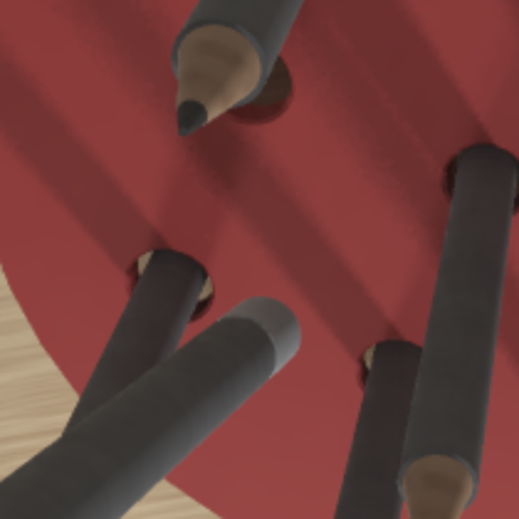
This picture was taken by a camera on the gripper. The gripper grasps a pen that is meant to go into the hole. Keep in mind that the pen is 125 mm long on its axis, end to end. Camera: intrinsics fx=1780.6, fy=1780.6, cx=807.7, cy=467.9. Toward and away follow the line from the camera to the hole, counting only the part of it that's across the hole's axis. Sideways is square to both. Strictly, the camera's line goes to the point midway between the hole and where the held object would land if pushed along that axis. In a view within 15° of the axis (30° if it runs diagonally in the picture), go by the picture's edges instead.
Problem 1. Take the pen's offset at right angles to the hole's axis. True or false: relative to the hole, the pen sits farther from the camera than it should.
True

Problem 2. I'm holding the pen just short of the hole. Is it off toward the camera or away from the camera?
It's off away from the camera.

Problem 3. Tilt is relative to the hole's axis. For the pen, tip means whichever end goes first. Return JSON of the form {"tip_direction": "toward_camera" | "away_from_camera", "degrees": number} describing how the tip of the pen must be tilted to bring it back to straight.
{"tip_direction": "toward_camera", "degrees": 12}

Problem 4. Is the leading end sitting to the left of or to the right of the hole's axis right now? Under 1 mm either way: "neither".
right

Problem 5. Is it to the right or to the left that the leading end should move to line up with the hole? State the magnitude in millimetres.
14 mm left

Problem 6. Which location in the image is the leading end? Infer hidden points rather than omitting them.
(266, 330)

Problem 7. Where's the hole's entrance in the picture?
(247, 81)

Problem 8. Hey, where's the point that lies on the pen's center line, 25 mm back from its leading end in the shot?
(204, 382)

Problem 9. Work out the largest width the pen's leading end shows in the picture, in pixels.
59

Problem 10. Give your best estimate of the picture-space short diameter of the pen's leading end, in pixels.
53

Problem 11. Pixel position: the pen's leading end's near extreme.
(277, 306)

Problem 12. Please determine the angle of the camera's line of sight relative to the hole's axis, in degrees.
24

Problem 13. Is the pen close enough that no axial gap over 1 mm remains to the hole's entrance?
no

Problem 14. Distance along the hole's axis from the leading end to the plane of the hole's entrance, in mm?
54 mm

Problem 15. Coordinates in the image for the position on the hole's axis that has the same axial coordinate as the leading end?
(167, 244)

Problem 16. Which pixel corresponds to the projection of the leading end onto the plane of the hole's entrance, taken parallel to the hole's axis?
(327, 157)

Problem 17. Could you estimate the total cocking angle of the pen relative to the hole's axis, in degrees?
16
